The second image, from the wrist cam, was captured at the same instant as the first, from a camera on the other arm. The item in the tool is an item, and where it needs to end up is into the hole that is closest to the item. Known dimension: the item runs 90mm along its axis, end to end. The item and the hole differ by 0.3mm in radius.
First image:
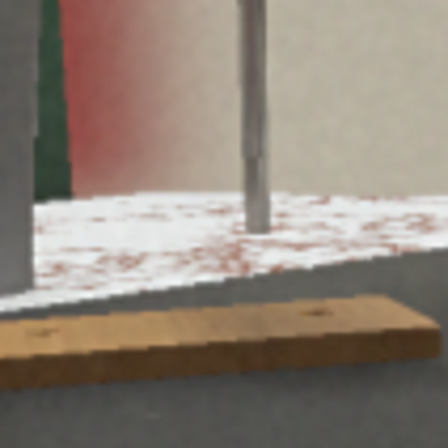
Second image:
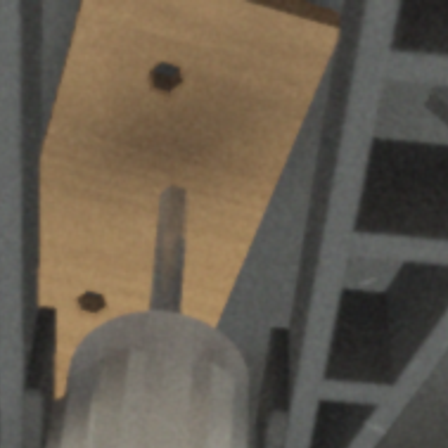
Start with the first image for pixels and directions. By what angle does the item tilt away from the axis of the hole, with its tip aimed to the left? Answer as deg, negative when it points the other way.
1

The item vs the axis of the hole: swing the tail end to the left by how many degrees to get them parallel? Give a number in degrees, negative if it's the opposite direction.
1

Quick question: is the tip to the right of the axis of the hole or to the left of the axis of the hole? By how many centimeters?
0.74 cm left

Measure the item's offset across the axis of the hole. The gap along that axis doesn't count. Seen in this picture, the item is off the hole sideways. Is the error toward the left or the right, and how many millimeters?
Toward the left, 7.4 mm

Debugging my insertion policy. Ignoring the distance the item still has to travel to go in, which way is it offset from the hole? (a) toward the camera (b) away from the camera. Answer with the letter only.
a

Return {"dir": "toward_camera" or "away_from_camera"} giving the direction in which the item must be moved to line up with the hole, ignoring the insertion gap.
{"dir": "away_from_camera"}

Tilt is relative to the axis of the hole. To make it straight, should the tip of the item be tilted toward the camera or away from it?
The tip should be tilted 2° away from the camera.

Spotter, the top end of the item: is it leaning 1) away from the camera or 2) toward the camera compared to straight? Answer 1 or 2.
1
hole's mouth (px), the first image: (315, 312)
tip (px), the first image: (257, 233)
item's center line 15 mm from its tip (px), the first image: (254, 119)
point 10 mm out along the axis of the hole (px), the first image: (312, 240)
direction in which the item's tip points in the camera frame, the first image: [0.03, 0.99, 0.11]
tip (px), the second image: (174, 196)
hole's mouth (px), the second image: (166, 78)
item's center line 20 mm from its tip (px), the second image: (165, 298)
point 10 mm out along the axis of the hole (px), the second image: (162, 125)
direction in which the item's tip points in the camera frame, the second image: [0.06, -0.75, 0.66]
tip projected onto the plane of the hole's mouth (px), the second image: (177, 141)
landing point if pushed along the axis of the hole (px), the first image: (261, 321)
